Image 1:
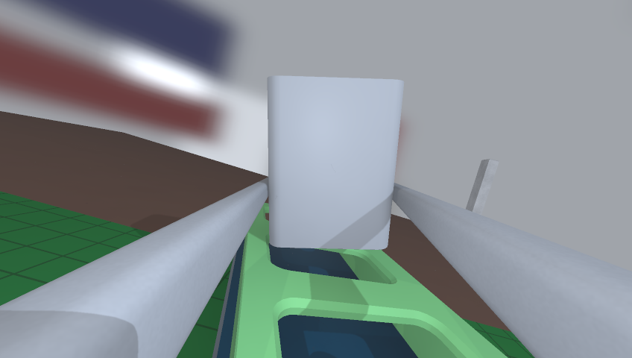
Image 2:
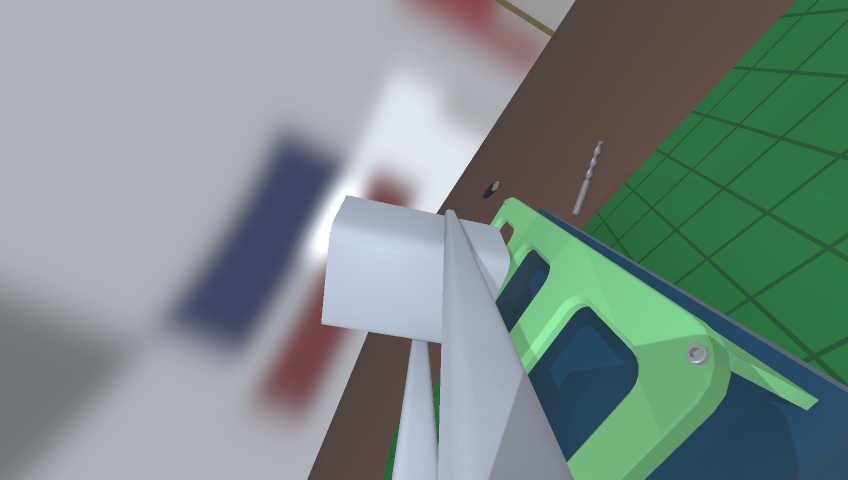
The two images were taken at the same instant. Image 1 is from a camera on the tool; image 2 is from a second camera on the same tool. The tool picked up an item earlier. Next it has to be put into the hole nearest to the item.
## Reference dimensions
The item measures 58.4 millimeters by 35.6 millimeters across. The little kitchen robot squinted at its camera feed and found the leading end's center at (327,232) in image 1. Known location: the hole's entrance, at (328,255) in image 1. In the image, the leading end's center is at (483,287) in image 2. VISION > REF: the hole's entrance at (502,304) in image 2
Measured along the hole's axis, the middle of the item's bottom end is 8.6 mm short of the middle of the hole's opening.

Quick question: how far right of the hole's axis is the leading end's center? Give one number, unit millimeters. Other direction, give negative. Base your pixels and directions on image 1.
-3.9

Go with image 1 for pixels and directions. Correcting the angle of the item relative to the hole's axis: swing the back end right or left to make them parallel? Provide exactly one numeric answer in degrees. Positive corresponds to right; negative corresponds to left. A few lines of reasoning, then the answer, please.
Leading end at (327,232)
50 mm back along its center line: (331,139)
If it were straight, that would be at (352,142)
The difference has a component of 20.7 px left
At about 1.95 px/mm, that's 20.7 / 1.95 = 10.6 mm
Its back end leans asin(10.6 / 50) = 12° that way, so its leading end points right
So: 12

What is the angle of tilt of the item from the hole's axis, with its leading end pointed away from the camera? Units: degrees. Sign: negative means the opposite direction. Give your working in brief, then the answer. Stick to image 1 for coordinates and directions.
If it were straight, the item would be seen about 74° from end-on
It's seen about 65° from end-on
Its back end leans 74 - 65 = 9° closer to the camera, so its leading end points farther from the camera
So: 9

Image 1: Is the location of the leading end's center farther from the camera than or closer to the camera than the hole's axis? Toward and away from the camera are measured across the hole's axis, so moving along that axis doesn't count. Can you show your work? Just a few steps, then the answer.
Image 1: leading end at (327,232), hole at (328,255)
Image 2: leading end at (483,287), hole at (502,304)
Let g be the gap along the axis, d the offset away from image 1's camera, and s the offset to the right in image 1
s ≈ -3.9 mm
In image 1 it looks 11.4 mm out along the axis: 0.93 g + 0.36 d + 0.01 s = 11.4
In image 2 it looks -3.6 mm across the axis (down is positive): -0.68 d - 0.74 s = -3.6
Solving: g = 8.6 mm, d = 9.5 mm
So: Farther

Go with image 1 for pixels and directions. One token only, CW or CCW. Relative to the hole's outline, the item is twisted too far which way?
CW
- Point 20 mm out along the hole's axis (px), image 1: (339,218)
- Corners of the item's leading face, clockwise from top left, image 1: (278,218), (373,221), (391,250), (266,247)
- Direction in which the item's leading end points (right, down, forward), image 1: [-0.03, 0.98, 0.21]
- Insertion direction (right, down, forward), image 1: [-0.26, 0.96, 0.08]
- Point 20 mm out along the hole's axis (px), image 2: (466,287)
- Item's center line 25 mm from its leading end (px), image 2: (435,278)
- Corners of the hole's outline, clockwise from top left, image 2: (525,241), (551,269), (476,376), (467,330)
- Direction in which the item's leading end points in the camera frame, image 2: [0.97, 0.19, 0.12]
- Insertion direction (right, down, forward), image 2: [0.88, 0.45, 0.13]
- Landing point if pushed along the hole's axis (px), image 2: (497,294)
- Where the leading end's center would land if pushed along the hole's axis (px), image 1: (323,247)

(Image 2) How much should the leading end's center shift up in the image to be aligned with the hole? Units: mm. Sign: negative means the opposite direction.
-3.4

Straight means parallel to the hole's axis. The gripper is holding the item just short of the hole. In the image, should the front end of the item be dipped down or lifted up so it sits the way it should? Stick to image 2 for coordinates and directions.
down

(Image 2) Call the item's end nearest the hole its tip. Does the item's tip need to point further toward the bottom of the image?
Yes
